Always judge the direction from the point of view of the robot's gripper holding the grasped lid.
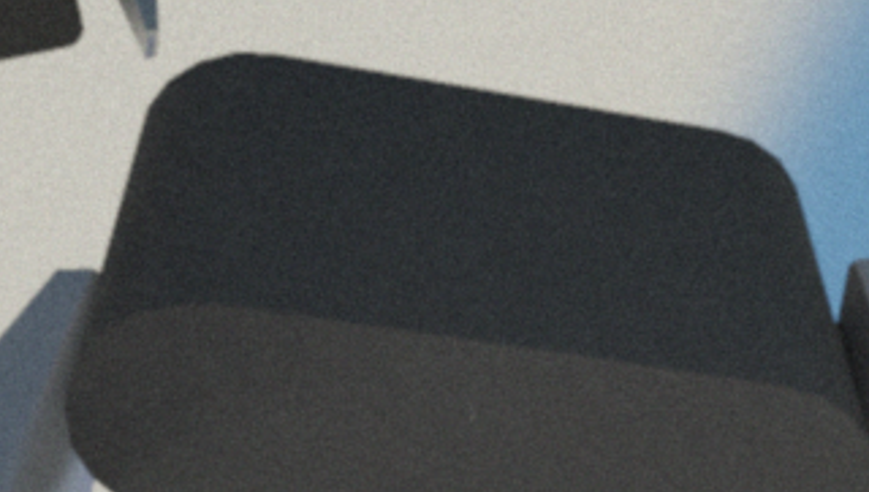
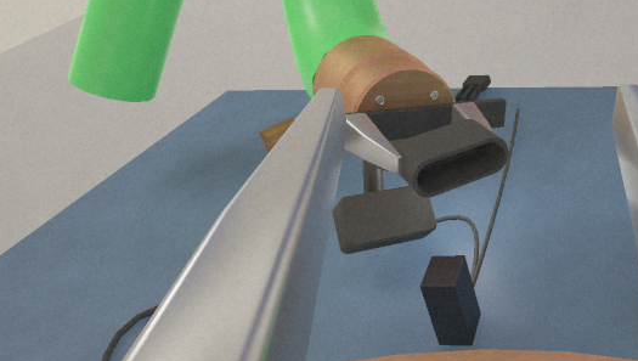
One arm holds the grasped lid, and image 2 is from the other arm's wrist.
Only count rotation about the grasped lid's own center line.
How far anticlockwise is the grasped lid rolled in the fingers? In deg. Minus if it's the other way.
-12
